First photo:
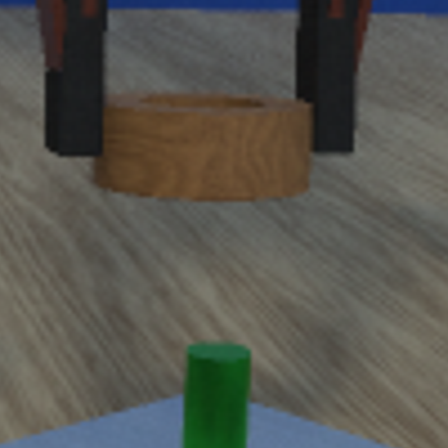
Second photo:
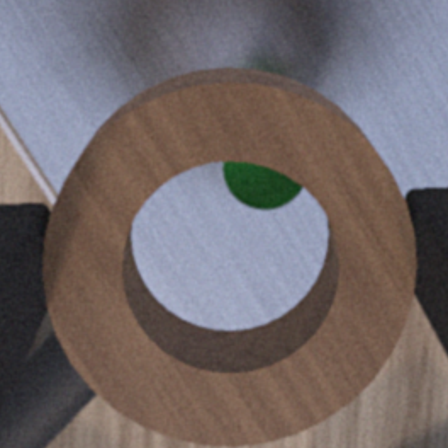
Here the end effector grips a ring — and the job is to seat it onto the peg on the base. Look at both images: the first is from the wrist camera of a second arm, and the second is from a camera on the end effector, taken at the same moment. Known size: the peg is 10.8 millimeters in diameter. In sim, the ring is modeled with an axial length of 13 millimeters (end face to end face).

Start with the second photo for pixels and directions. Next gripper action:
Tilt the ring's back end 4° toward the bottom of the picture, pivoting on its leading end. Move the ring 4.6 mm right. Then push it straight on.
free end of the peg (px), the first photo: [219, 350]
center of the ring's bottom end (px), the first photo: [200, 185]
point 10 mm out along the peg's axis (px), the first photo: [222, 290]
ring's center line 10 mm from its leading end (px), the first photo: [202, 123]
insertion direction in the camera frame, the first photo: [-0.05, 1.00, 0.07]
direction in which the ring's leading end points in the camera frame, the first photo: [-0.03, 1.00, 0.01]
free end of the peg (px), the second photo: [265, 168]
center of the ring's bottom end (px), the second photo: [230, 235]
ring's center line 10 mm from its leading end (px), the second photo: [231, 259]
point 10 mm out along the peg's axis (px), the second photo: [268, 189]
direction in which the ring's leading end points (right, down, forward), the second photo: [-0.08, -0.15, 0.99]
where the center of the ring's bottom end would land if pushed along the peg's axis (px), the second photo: [228, 170]
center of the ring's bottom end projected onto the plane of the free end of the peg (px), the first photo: [192, 352]

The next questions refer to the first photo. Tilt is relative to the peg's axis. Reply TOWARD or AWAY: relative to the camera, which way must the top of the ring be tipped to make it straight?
TOWARD

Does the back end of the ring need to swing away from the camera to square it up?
No
